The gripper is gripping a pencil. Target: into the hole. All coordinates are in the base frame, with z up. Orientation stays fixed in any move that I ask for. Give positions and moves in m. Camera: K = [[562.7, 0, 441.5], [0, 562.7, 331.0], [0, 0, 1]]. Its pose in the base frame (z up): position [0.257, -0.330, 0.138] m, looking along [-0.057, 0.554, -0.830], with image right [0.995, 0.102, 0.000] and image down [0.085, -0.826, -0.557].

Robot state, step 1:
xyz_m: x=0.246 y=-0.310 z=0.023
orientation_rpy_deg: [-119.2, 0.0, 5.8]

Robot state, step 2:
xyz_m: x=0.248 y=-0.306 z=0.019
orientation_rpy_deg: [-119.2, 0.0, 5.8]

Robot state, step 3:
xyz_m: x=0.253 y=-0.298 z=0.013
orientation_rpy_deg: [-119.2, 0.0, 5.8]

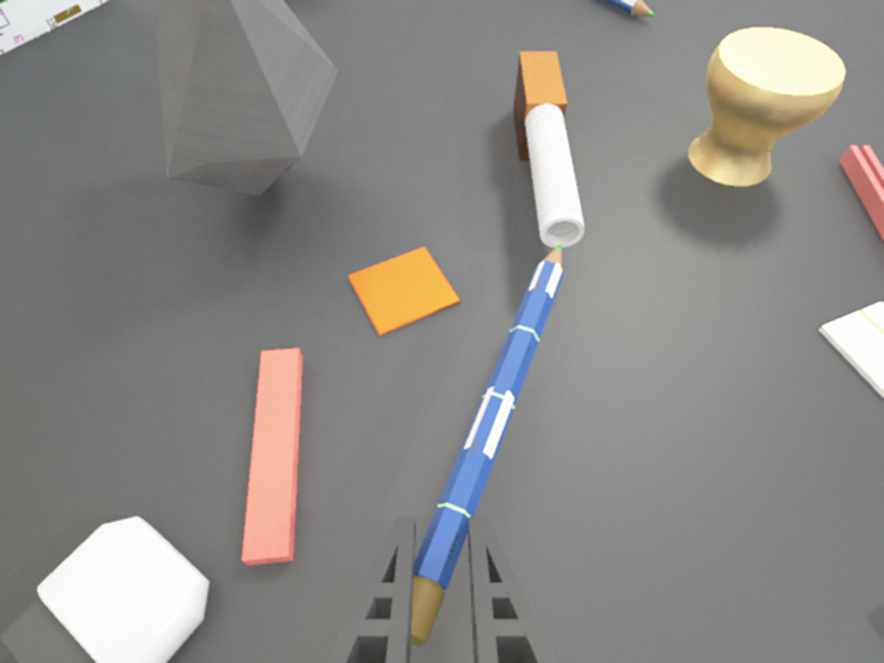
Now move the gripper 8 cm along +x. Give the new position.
x=0.333 y=-0.298 z=0.013
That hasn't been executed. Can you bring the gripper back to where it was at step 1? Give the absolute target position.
x=0.246 y=-0.310 z=0.023
